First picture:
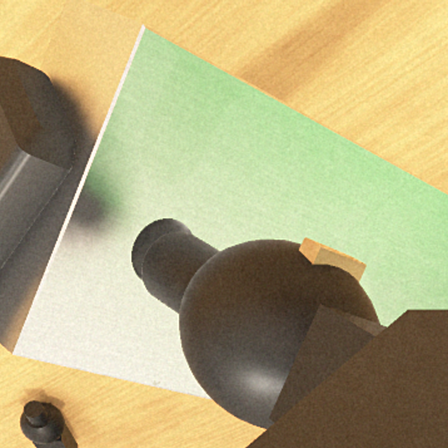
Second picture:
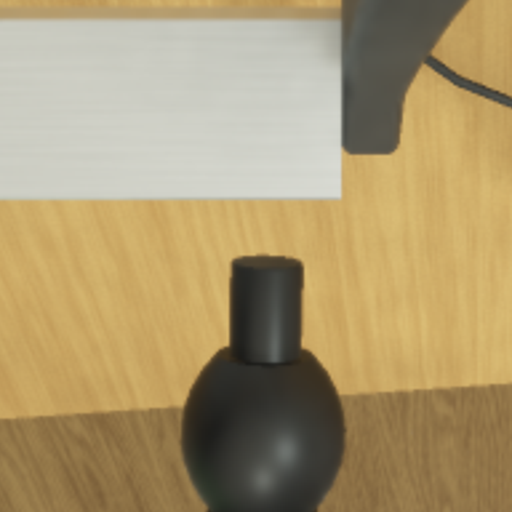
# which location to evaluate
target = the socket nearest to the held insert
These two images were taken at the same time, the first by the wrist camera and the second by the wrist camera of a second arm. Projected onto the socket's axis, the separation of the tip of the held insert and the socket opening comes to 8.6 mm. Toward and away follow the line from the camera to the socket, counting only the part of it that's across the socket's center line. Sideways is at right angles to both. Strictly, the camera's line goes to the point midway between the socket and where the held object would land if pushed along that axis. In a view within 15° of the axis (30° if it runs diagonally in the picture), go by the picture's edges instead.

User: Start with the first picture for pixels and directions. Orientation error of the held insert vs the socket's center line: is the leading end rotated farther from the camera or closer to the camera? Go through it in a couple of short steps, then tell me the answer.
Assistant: If it were straight, the held insert would be seen about 36° from end-on
It's seen about 38° from end-on
Its rear end leans 38 - 36 = 2° farther from the camera, so its leading end points closer to the camera
=> Closer

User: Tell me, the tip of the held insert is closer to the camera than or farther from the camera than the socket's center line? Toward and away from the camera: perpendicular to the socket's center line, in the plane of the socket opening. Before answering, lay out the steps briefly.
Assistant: The first picture: leading end at [173, 265], socket at [164, 252]
The second picture: leading end at [267, 261], socket at [222, 177]
Let g be the gap along the axis, d the offset away from the first picture's camera, and s the offset downward in the first picture
s ≈ 0.6 mm
In the first picture it looks 1.4 mm out along the axis: 0.57 g + 0.82 d = 1.4
In the second picture it looks 8.5 mm out along the axis: 0.99 g + 0.02 d + 0.14 s = 8.5
Solving: g = 8.6 mm, d = -4.3 mm
=> Closer
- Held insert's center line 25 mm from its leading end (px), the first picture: [326, 364]
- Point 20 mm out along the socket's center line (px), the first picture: [268, 318]
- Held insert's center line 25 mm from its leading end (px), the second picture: [262, 494]
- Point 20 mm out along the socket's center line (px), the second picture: [226, 370]
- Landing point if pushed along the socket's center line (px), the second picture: [266, 177]
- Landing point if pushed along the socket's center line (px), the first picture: [131, 238]

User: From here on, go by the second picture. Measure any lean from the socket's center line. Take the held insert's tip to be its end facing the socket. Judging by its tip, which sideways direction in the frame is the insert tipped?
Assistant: Right

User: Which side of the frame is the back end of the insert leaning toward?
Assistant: Left

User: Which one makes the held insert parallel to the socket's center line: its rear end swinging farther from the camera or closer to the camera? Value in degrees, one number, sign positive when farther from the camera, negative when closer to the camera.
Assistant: 0
